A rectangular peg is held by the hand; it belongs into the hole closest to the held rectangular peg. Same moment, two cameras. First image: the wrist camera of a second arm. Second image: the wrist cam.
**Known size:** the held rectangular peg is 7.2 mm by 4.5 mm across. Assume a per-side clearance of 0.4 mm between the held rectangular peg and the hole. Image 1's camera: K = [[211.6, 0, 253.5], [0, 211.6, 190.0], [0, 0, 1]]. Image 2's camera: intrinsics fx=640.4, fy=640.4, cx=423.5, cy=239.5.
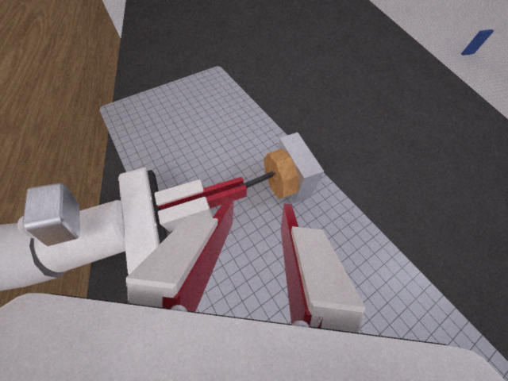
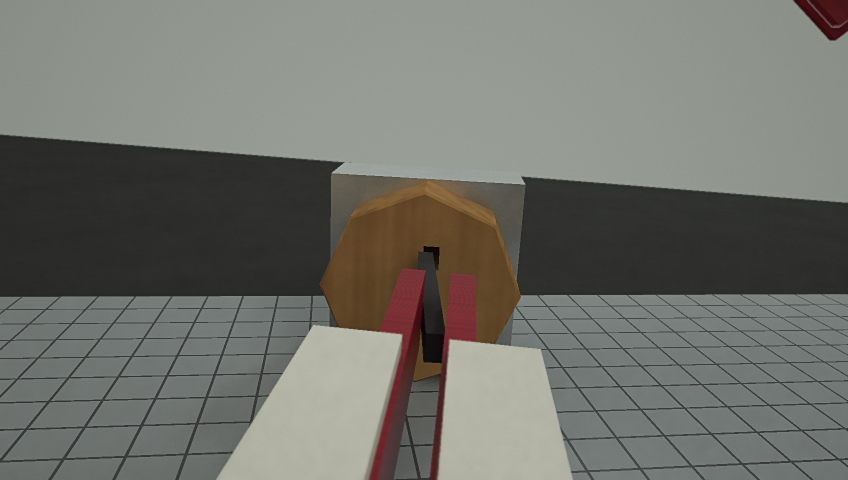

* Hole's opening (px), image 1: (274, 174)
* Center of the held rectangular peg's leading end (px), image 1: (272, 173)
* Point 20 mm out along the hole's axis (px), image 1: (260, 178)
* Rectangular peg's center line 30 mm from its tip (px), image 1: (252, 182)
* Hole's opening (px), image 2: (430, 258)
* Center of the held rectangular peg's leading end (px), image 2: (424, 262)
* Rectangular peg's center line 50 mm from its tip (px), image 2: (432, 325)
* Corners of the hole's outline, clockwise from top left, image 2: (423, 246), (439, 247), (438, 270), (422, 269)
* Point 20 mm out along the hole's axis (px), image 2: (428, 277)
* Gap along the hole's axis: 2.0 mm
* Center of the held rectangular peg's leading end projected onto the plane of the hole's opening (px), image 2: (425, 261)
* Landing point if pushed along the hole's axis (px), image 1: (274, 173)
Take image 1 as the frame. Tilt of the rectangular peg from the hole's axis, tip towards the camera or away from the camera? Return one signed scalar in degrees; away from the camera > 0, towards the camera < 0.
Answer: 2
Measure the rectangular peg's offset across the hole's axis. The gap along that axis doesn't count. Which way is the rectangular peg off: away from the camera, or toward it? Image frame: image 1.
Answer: away
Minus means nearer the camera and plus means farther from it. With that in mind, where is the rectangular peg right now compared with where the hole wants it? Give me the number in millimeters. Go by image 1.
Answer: +1.8 mm
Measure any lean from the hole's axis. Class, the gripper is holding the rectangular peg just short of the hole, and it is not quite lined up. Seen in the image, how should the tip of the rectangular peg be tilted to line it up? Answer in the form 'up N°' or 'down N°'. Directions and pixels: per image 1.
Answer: down 5°
